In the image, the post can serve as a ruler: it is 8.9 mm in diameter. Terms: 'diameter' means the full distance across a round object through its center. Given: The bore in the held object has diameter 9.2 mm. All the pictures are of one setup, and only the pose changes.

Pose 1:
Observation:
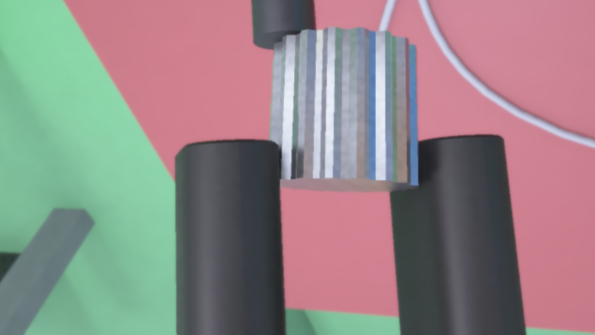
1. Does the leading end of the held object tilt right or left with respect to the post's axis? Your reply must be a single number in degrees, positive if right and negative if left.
5.3
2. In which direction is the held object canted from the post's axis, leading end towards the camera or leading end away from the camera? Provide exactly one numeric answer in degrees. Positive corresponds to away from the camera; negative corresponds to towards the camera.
1.1
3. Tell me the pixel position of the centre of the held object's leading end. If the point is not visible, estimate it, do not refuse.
(344, 51)

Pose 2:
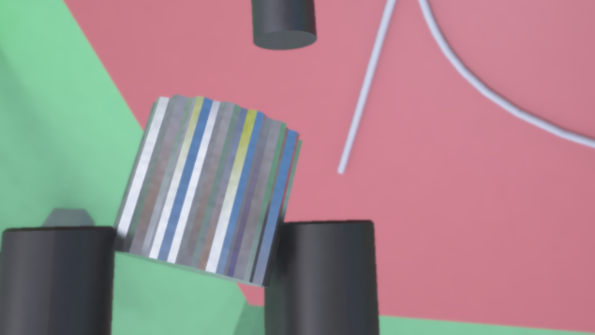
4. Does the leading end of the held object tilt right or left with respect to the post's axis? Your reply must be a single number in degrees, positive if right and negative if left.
16.4
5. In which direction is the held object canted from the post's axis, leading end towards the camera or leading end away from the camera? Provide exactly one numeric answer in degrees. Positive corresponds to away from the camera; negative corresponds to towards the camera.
6.0
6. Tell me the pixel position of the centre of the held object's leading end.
(228, 124)

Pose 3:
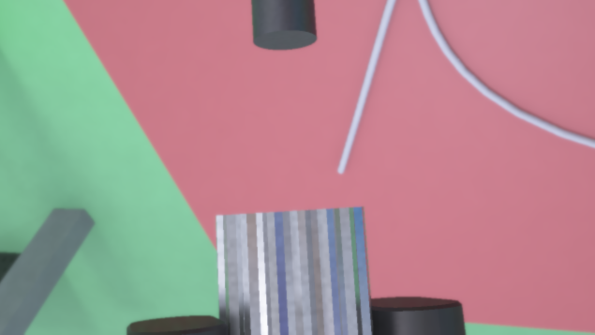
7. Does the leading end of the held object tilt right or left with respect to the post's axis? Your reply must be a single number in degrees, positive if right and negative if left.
0.2
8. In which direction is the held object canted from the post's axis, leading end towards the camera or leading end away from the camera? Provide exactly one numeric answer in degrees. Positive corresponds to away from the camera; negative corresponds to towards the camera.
-2.2
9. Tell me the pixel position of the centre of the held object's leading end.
(290, 211)

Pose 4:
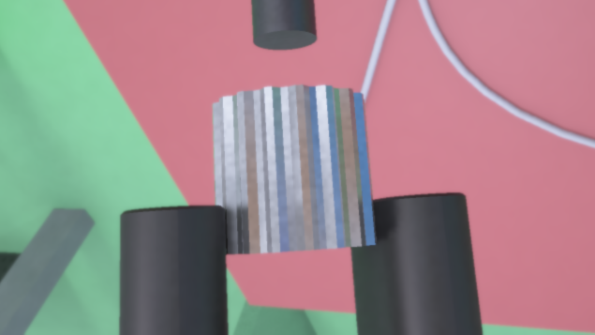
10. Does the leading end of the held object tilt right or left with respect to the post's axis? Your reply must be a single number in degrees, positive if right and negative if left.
0.0
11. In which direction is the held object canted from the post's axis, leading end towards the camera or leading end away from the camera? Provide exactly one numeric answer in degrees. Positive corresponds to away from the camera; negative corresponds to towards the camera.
0.0
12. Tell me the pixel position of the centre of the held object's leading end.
(288, 103)

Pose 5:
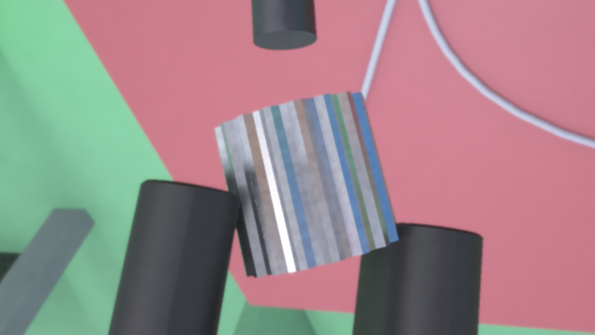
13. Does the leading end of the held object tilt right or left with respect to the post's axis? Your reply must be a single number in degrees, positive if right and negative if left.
-10.0
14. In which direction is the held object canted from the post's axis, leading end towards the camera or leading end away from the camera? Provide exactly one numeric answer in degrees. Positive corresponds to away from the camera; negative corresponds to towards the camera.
-3.5
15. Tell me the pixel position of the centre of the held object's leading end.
(289, 112)

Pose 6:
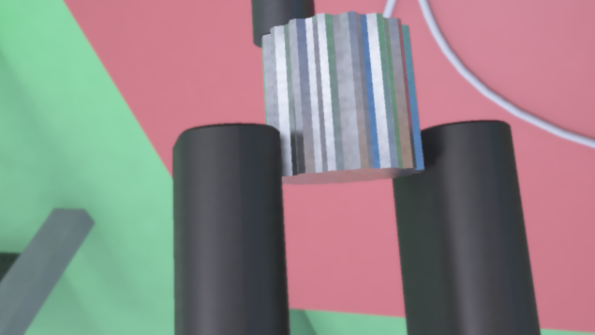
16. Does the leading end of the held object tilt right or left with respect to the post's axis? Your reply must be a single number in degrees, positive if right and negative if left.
0.0
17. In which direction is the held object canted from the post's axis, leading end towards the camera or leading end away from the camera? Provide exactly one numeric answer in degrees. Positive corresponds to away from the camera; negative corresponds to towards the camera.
0.0
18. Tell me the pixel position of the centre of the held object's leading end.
(335, 37)
